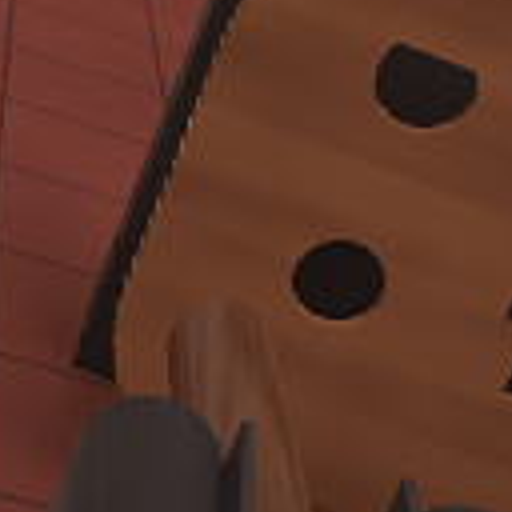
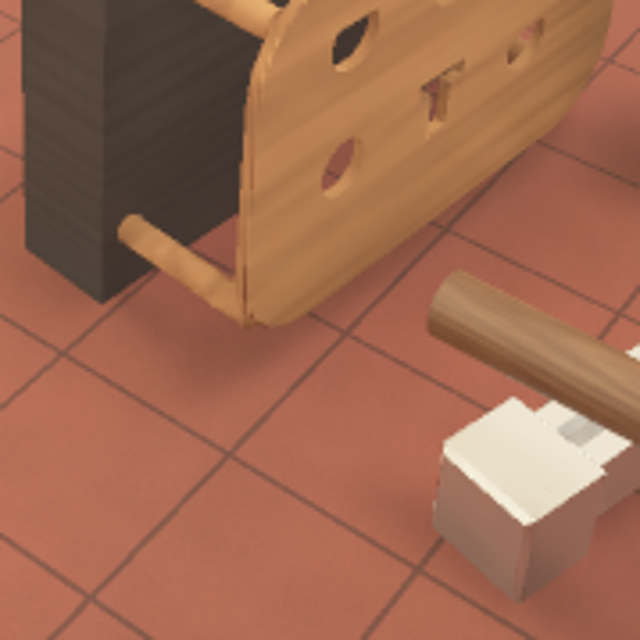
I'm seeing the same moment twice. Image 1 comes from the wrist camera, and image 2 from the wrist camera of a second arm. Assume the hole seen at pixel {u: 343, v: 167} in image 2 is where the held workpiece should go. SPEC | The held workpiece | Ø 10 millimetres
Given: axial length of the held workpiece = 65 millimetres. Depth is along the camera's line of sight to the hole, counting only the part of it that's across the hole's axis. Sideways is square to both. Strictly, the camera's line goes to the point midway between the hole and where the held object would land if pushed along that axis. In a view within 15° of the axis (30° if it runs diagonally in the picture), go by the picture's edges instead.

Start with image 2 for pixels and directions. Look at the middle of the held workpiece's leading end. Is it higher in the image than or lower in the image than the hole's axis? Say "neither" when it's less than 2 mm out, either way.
Lower
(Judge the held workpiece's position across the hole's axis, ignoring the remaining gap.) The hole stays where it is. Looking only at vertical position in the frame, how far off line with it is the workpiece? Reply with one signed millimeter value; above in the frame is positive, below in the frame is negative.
-8.9 mm
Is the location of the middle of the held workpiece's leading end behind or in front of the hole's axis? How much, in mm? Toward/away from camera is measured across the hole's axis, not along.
In front, 10.0 mm
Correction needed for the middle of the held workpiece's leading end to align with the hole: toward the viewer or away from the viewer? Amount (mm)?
Away, 10.0 mm
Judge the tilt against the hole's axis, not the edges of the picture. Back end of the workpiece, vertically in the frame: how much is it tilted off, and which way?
5°, up
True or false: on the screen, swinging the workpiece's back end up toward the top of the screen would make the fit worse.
True
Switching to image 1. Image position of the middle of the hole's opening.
(338, 284)
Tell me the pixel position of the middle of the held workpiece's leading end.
(221, 349)
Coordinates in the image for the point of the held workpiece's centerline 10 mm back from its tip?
(227, 397)
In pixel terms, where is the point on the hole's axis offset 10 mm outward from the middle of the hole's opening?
(342, 321)
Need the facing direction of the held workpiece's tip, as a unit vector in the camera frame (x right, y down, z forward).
[-0.09, -0.30, 0.95]
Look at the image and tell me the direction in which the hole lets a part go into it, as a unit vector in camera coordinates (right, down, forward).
[0.00, -0.31, 0.95]
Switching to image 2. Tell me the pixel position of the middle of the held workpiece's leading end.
(446, 303)
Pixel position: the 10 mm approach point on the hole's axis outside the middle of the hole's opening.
(394, 198)
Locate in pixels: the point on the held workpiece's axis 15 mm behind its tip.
(542, 352)
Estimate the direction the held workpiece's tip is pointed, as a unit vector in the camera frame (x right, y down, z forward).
[-0.76, -0.32, 0.57]
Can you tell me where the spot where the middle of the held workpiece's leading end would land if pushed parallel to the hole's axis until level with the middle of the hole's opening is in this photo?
(286, 201)
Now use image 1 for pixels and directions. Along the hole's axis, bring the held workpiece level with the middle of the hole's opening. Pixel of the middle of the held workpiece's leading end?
(228, 234)
